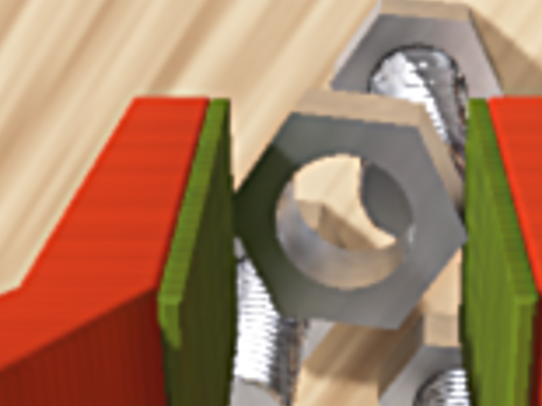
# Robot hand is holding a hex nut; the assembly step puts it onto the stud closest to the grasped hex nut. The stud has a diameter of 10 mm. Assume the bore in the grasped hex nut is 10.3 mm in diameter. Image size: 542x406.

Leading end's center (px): (358, 190)
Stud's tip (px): (414, 191)
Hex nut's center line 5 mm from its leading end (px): (350, 209)
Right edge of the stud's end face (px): (471, 195)
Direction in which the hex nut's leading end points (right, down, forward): [0.11, -0.33, 0.94]
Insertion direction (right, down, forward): [0.04, -0.40, 0.92]
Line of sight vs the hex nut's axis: 18°
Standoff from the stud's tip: 5.1 mm
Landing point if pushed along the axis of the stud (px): (361, 168)
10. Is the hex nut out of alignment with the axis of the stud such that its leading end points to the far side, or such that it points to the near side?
Far side
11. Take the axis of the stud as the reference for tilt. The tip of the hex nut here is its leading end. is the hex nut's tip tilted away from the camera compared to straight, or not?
yes
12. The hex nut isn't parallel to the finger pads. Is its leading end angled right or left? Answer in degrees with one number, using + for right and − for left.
7
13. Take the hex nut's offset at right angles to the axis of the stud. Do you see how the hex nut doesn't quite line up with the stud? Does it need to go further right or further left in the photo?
It needs to go further right.
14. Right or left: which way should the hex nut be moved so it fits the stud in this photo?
right
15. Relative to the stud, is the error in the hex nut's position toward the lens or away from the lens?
Toward the lens
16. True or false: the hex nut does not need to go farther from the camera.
False
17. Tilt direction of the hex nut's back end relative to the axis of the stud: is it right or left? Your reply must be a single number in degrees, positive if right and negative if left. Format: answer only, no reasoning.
-4
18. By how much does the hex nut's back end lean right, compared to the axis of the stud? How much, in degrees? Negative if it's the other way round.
-4
